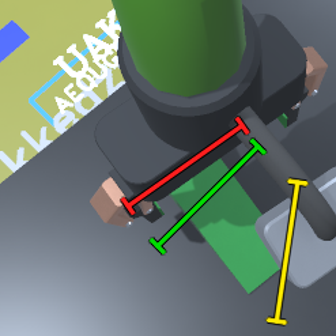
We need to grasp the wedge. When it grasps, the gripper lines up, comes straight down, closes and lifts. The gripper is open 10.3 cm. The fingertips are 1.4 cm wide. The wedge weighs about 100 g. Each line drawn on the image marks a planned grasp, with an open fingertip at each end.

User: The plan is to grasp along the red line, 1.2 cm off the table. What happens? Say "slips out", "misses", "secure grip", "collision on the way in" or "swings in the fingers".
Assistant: secure grip
